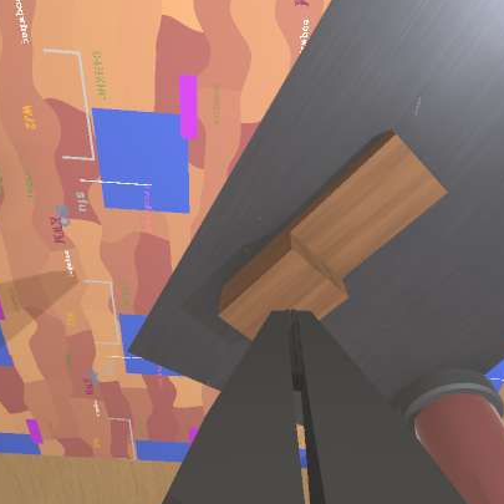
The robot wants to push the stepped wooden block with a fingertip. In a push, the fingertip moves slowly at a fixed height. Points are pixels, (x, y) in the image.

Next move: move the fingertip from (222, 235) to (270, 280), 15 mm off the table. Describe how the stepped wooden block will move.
It slides, and turns counterclockwise by about 15° (seen from above).
